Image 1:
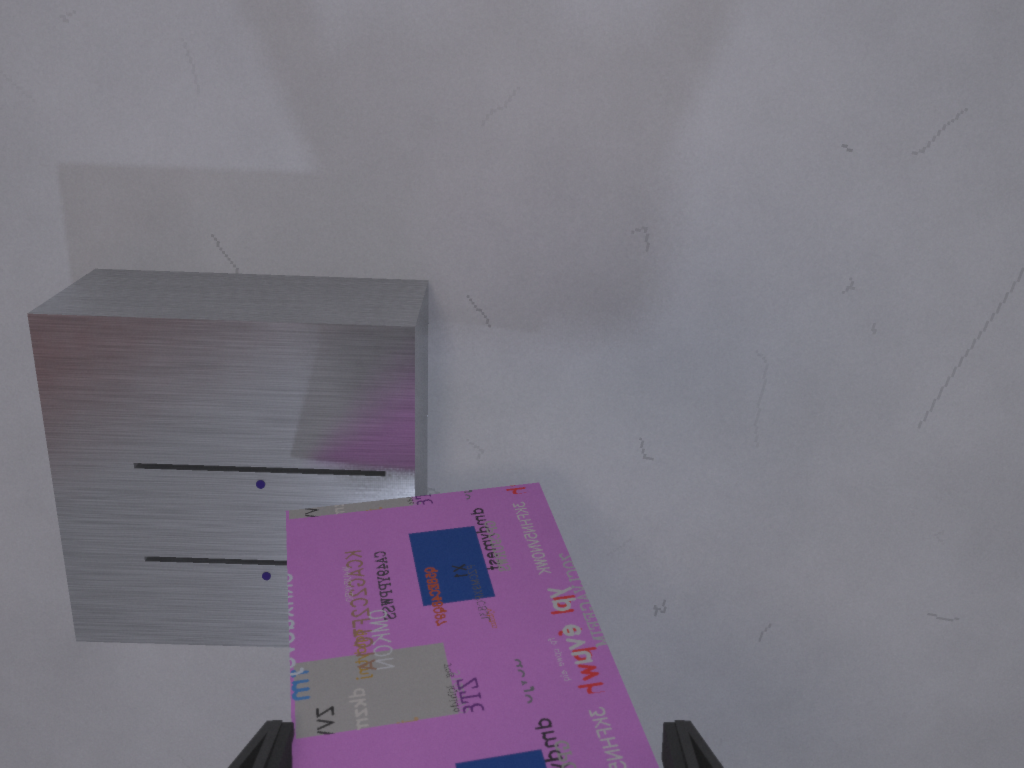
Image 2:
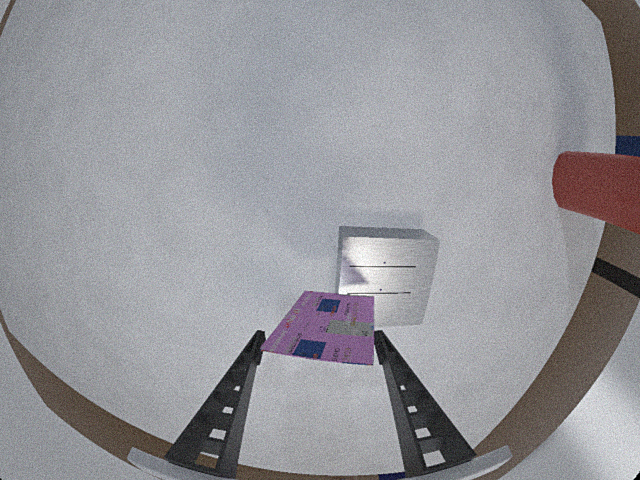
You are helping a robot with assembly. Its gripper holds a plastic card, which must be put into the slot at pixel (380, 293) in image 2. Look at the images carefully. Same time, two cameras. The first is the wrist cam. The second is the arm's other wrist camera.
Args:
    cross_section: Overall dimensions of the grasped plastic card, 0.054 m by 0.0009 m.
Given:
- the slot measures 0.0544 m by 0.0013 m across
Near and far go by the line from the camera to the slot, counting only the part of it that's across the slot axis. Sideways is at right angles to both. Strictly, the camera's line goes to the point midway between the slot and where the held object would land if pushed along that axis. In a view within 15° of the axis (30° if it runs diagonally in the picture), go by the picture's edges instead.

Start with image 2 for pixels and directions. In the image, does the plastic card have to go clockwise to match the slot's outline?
Yes.
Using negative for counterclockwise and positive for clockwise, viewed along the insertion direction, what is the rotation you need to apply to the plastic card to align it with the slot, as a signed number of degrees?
+2.1°
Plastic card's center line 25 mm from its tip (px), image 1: (432, 571)
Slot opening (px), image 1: (259, 469)
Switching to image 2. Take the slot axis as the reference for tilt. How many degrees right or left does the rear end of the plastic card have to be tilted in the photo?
9.0° right.
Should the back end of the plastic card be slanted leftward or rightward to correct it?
It should be slanted rightward.
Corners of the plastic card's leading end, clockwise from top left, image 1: (292, 509), (532, 482), (532, 486), (292, 512)
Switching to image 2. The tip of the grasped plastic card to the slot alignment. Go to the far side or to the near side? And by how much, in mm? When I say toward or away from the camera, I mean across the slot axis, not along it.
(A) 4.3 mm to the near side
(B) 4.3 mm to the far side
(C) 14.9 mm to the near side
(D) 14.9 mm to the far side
D
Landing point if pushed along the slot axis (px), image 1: (417, 484)
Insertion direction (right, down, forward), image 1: [0.00, -0.37, 0.93]
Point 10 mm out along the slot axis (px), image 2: (383, 299)
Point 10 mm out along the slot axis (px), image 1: (248, 491)
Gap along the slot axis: 5.8 mm
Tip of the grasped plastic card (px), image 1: (415, 497)
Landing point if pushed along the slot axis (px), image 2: (338, 290)
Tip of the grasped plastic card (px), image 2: (338, 293)
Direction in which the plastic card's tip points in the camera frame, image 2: [0.21, -0.12, 0.97]
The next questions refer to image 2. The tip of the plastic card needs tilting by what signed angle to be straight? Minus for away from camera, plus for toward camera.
+11.0°
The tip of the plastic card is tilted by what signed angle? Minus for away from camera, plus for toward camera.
-11.0°
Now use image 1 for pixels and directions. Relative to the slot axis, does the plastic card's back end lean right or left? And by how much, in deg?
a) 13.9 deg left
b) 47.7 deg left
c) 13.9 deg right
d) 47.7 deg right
c
